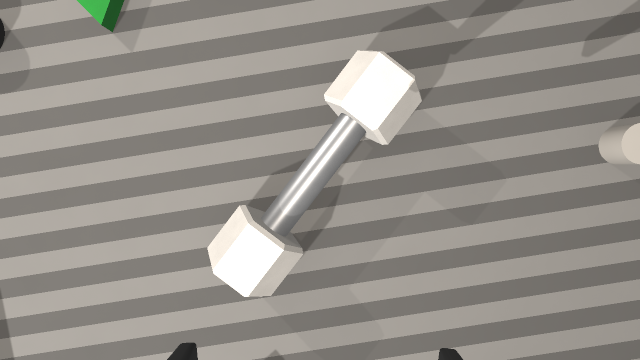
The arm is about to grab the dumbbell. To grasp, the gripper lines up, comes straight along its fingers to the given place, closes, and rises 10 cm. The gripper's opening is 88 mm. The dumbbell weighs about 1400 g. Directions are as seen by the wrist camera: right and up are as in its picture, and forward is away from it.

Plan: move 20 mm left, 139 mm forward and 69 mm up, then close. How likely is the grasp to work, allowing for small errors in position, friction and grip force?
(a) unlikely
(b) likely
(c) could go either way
a

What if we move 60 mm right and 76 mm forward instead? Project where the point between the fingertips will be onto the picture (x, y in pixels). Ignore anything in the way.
(421, 291)

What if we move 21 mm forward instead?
(317, 332)

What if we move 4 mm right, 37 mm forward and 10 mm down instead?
(326, 338)

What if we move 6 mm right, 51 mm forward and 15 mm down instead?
(330, 336)

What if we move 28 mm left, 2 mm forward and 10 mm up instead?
(241, 326)
